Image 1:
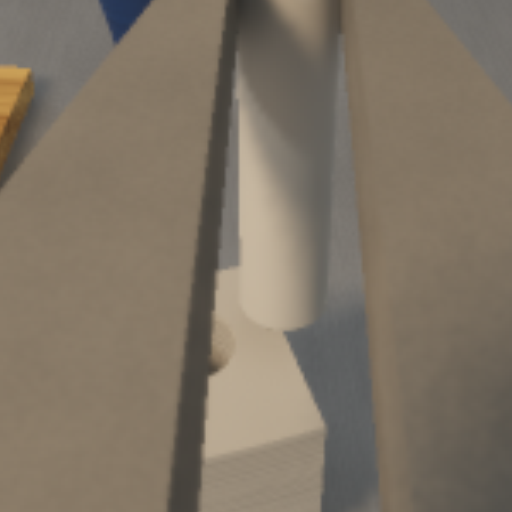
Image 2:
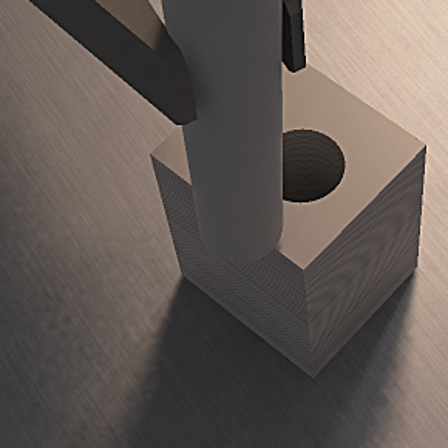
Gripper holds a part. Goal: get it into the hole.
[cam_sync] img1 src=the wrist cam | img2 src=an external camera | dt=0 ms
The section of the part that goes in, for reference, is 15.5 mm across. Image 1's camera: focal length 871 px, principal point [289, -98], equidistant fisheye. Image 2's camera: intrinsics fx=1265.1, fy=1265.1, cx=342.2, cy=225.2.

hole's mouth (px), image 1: [188, 342]
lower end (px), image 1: [283, 304]
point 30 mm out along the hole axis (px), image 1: [173, 229]
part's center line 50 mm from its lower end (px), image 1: [288, 63]
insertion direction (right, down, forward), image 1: [0.00, 0.91, 0.42]
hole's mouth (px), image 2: [301, 165]
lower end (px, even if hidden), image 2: [241, 226]
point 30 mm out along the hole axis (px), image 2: [293, 69]
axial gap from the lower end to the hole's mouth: 2.7 mm
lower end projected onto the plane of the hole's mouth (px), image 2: [242, 233]
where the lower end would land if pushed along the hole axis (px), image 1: [283, 313]
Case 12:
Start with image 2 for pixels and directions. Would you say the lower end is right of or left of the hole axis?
left
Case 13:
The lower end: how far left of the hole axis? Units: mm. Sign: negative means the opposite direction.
12.6
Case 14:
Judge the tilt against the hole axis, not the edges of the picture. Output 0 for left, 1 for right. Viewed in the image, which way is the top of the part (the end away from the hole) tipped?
1
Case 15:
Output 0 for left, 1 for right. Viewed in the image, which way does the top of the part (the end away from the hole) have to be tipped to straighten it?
0
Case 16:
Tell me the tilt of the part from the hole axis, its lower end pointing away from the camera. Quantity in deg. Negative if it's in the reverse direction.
8
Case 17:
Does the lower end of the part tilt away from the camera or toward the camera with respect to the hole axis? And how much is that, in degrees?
away, 8°
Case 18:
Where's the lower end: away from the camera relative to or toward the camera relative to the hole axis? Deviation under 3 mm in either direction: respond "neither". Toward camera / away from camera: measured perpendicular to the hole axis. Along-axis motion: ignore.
toward
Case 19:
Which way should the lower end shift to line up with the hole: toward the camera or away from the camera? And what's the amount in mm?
away, 13.4 mm
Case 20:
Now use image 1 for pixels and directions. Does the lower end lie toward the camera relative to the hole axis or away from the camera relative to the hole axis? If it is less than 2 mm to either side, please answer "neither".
away
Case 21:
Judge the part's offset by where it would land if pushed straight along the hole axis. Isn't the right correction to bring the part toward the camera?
Yes
